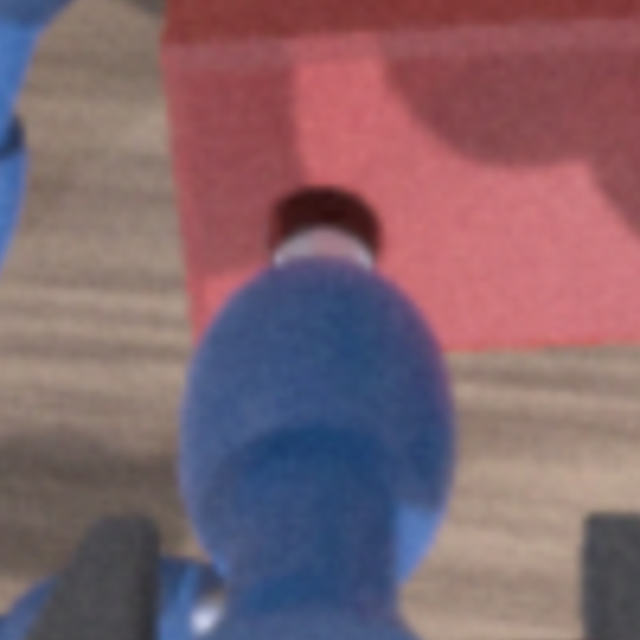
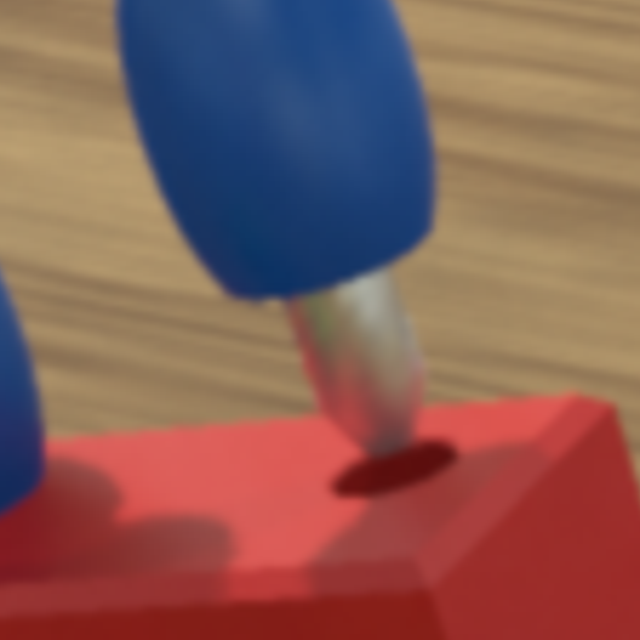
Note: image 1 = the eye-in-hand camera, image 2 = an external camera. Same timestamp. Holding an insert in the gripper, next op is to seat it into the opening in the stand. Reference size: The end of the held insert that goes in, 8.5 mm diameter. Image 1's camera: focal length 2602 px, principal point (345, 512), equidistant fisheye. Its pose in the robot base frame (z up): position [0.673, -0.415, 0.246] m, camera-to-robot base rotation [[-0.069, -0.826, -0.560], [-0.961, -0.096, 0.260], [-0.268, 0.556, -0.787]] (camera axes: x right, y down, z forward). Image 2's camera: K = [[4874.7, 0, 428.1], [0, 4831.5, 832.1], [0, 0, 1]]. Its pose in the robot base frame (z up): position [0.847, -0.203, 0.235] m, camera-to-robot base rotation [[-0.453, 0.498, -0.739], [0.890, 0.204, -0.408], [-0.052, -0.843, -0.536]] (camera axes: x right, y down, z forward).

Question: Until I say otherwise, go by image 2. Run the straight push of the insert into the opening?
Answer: Yes. It's lined up and straight, so push it straight in.

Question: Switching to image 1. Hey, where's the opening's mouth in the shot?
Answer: (323, 239)

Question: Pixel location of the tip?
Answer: (323, 253)

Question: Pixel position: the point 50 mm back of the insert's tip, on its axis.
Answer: (312, 612)

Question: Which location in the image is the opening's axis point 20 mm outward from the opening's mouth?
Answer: (321, 364)

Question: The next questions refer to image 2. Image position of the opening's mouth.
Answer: (394, 467)

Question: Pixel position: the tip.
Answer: (389, 443)

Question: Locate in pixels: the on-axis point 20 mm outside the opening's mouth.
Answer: (313, 218)

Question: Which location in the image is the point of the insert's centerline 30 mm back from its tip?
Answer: (265, 64)

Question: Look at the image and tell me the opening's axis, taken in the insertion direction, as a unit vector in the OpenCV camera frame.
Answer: [0.29, 0.87, 0.41]

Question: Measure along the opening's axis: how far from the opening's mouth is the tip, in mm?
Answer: 2 mm

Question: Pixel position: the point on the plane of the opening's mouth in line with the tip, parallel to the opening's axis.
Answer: (396, 465)

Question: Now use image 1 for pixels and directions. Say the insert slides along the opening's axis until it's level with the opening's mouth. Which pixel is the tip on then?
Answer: (323, 242)
